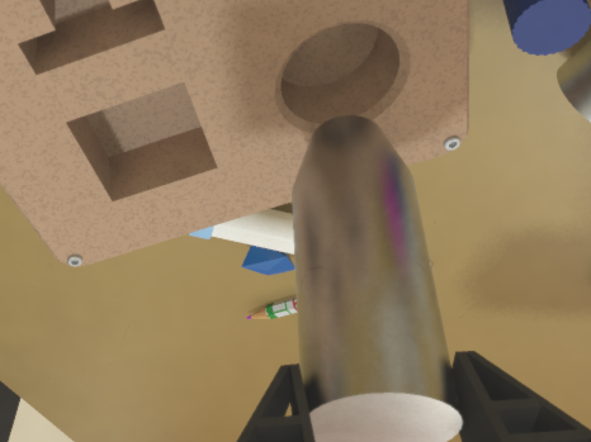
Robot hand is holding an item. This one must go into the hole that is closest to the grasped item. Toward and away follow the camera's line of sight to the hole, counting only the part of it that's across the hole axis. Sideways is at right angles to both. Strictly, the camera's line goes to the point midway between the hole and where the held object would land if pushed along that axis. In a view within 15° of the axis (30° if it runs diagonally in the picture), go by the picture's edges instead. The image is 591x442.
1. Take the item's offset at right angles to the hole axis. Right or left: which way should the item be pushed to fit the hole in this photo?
It should be pushed to the right.

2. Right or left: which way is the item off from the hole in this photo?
It's off to the left.

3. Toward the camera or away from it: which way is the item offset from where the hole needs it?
Away

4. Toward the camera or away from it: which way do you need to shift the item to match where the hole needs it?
Toward

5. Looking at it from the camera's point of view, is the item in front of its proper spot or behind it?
behind

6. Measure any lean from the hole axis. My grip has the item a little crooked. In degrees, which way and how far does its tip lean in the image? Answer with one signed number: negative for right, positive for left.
-11.4°

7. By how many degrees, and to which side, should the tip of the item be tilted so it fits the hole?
11.4° to the left

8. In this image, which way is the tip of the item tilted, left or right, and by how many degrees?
Right, 11.4 degrees
